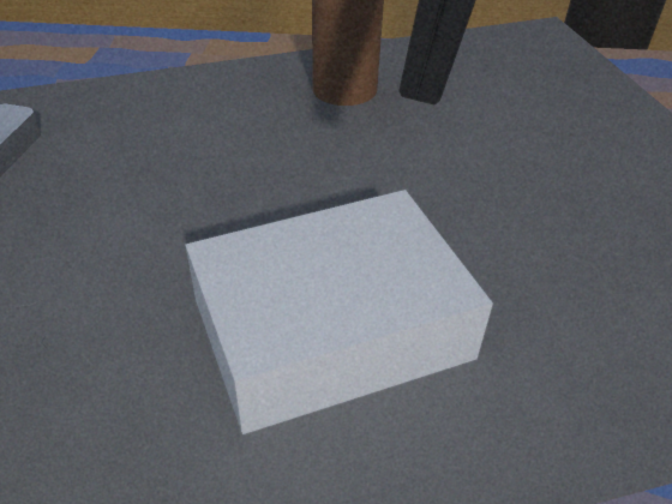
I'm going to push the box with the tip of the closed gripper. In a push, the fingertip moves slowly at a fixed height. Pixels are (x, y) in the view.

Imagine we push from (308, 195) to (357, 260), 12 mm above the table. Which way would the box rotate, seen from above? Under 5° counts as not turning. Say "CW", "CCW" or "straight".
CW

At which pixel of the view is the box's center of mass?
(330, 301)
